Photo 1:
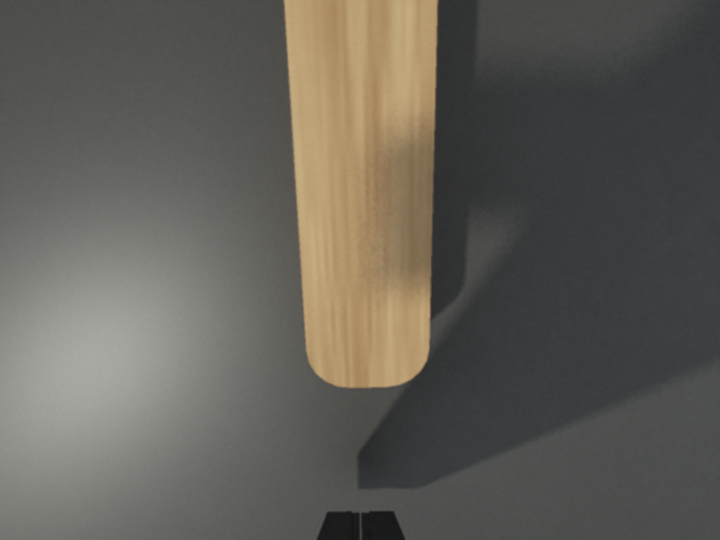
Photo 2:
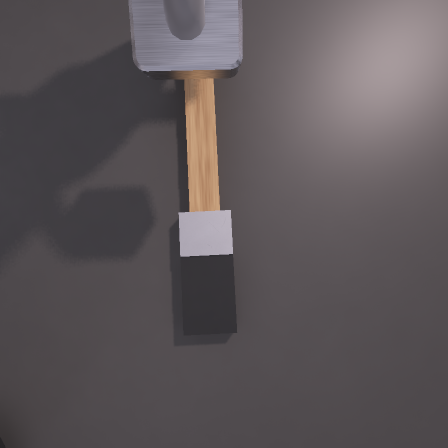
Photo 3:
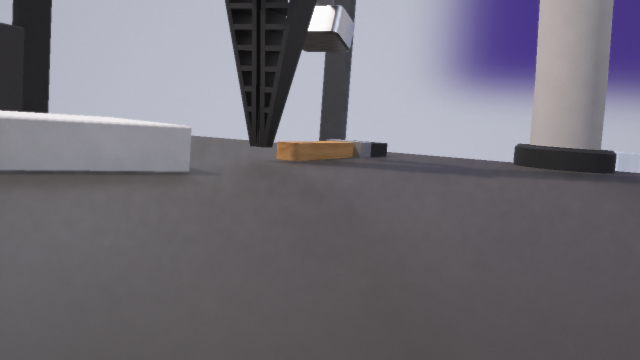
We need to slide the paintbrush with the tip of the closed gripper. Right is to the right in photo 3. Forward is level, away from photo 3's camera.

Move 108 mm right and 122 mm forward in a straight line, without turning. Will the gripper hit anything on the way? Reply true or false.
true
